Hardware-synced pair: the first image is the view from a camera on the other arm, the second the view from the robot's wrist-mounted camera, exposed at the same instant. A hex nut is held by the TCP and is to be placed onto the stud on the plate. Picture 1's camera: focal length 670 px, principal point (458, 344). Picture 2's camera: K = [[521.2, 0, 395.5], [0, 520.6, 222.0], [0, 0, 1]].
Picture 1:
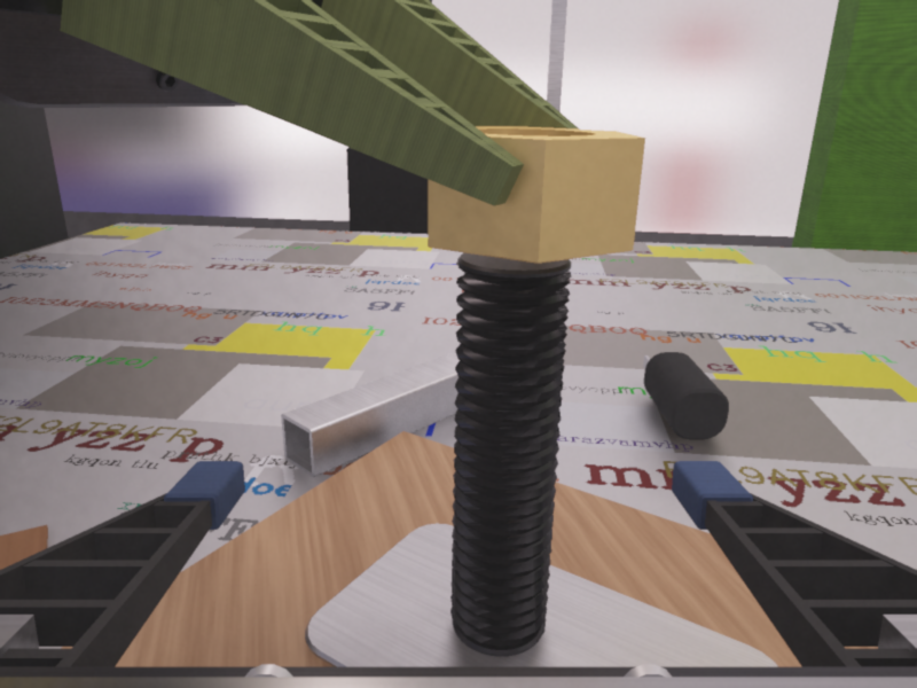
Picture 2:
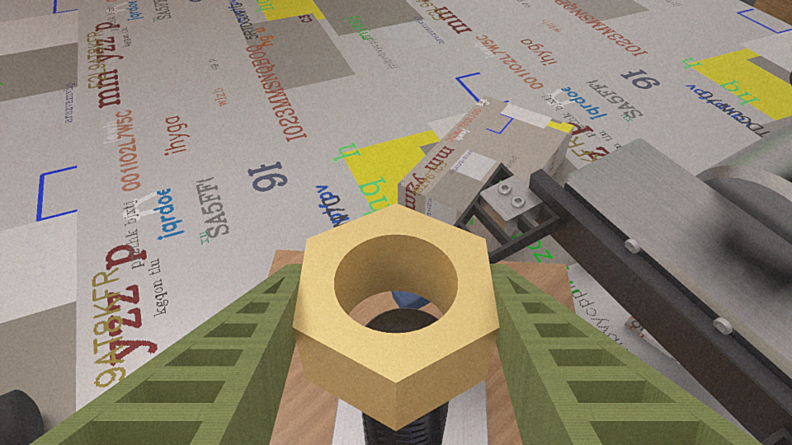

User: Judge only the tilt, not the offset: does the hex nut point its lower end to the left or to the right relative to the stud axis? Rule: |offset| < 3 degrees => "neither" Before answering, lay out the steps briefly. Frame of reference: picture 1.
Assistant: Lower end at (524, 237)
20 mm back along its center line: (530, 134)
If it were straight, that would be at (529, 134)
The difference has a component of 0.5 px to the right
At about 5.23 px/mm, that's 0.5 / 5.23 = 0.1 mm
Its back end leans asin(0.1 / 20) = 0° that way
=> neither

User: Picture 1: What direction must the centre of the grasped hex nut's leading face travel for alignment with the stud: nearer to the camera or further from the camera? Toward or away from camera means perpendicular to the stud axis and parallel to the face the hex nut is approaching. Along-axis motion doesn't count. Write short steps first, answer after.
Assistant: Picture 1: lower end at (524, 237), stud at (514, 257)
Picture 2: lower end at (396, 334), stud at (405, 347)
Let g be the gap along the axis, d the offset away from picture 1's camera, and s the offset to the right in picture 1
s ≈ 1.8 mm
In picture 1 it looks 4.0 mm out along the axis: 0.98 g + 0.22 d = 4.0
In picture 2 it looks -2.2 mm across the axis (right is positive): -0.9 d - 0.43 s = -2.2
Solving: g = 3.7 mm, d = 1.6 mm
=> Nearer

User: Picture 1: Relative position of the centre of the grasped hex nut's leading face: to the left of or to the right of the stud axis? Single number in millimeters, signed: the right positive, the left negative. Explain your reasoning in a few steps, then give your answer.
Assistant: Lower end at (524, 237), stud at (514, 257)
Gap along the axis ≈ 3.8 mm
Pushed straight on, it lands at (523, 255)
Its miss has a component of 8.9 px to the right
Scale that way ≈ 4.93 px/mm
Offset = 8.9 / 4.93 = 1.8 mm
=> 1.8

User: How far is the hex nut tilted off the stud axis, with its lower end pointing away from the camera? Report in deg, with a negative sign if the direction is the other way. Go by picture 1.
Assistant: 0
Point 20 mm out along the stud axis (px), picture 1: (519, 154)
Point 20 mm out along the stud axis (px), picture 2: (406, 296)
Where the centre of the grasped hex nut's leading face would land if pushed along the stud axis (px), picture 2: (396, 343)

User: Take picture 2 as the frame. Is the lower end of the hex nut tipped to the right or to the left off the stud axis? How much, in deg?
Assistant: 0 degrees
